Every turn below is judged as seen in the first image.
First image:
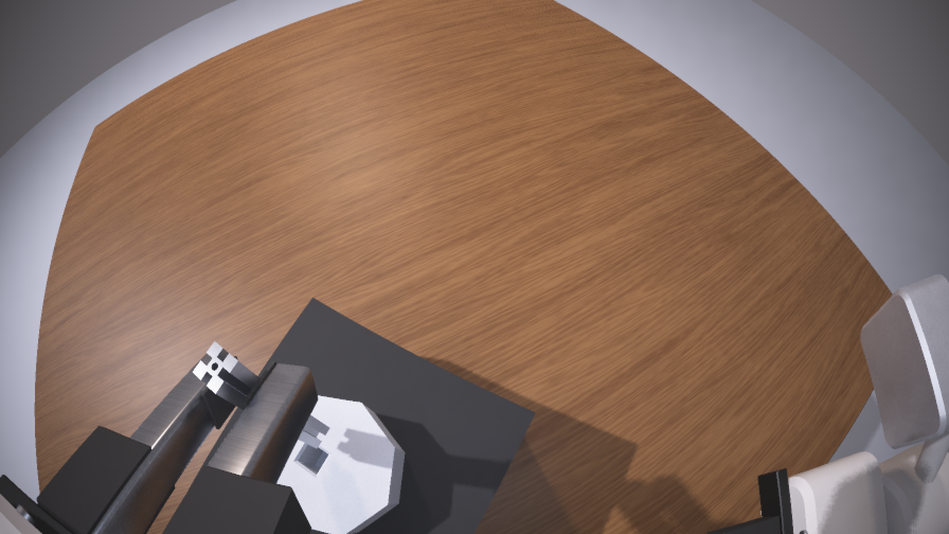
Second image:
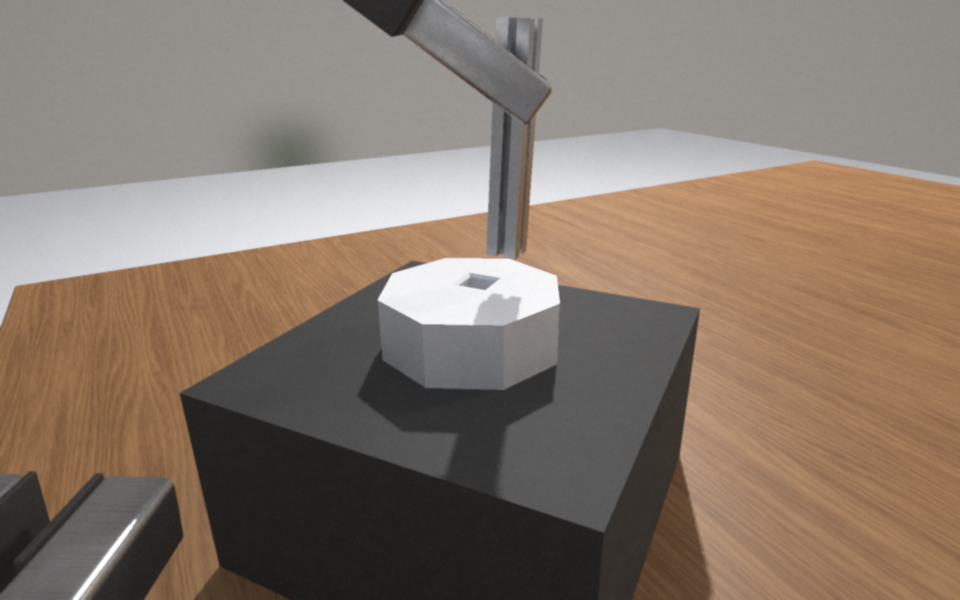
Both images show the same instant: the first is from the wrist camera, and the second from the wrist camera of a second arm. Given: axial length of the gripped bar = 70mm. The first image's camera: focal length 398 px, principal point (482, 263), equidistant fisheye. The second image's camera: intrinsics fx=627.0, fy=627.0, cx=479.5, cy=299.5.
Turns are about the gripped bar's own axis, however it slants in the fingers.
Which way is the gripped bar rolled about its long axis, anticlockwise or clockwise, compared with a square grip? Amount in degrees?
24.7° clockwise
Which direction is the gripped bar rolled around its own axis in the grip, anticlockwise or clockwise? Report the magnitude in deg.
24.7° clockwise
